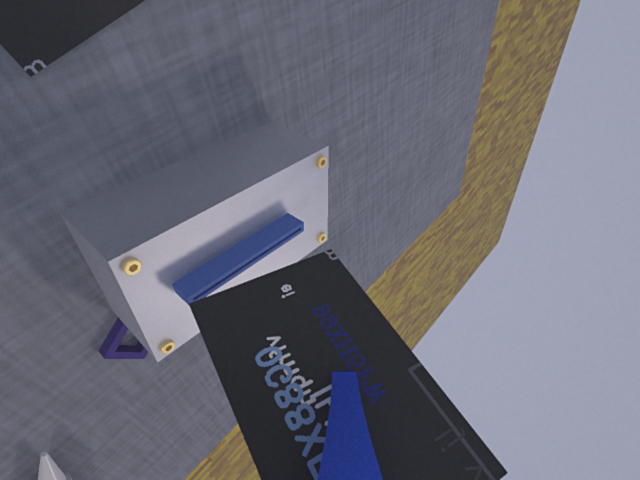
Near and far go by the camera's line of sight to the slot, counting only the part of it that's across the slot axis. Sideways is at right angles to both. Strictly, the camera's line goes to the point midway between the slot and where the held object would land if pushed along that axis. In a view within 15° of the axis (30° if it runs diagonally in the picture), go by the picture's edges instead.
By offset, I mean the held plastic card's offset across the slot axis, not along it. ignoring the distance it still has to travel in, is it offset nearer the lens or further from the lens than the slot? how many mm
nearer the lens, 10 mm
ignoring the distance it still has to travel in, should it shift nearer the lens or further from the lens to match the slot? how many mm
further from the lens, 10 mm
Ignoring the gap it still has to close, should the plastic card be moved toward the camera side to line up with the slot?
No
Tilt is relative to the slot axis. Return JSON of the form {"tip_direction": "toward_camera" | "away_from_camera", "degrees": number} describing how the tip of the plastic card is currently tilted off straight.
{"tip_direction": "away_from_camera", "degrees": 4}
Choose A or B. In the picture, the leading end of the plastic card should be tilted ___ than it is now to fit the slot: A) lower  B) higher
A
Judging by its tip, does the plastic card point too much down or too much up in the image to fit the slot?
up
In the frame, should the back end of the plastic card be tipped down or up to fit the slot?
up
